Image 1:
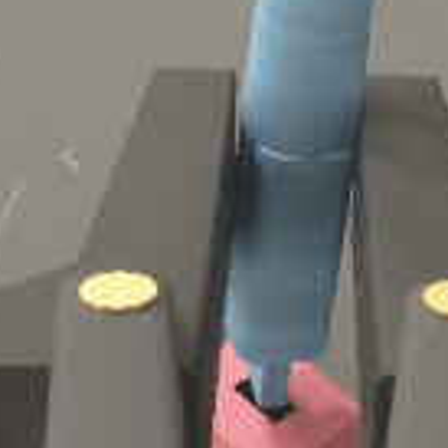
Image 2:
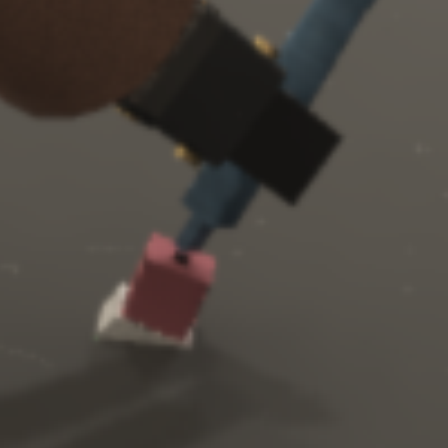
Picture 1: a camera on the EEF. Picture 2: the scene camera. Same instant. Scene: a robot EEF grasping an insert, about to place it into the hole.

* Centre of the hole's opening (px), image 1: (265, 398)
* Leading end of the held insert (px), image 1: (265, 385)
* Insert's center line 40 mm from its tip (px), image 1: (314, 13)
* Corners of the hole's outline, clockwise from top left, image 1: (231, 387), (255, 371), (298, 408), (275, 425)
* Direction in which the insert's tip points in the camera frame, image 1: [-0.15, 0.81, 0.57]
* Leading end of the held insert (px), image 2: (185, 249)
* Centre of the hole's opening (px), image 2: (181, 258)
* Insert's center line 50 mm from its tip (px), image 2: (339, 6)
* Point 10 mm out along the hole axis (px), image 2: (205, 206)
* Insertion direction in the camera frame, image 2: [-0.42, 0.90, 0.13]
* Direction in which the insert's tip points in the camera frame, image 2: [-0.53, 0.84, 0.09]
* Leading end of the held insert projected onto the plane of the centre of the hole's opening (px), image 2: (181, 258)
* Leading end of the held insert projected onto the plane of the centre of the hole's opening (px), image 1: (265, 398)
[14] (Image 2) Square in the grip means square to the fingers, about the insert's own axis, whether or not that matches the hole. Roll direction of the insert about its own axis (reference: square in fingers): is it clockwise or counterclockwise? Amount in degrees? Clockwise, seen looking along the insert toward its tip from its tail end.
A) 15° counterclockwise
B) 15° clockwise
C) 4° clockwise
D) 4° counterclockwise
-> A
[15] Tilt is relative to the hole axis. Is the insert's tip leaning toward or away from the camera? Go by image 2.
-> It's leaning toward the camera.
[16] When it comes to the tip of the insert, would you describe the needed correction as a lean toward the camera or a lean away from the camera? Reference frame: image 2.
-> Away
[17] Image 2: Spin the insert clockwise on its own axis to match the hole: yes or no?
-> No
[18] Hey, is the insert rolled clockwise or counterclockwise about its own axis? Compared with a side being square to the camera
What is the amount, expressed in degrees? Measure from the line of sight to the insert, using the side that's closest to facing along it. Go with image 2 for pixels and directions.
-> Unclear from this view: probably between 61° clockwise and 1° counterclockwise. I'd look again from closer, or from another side.
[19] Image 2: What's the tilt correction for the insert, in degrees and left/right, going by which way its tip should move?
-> 8° right
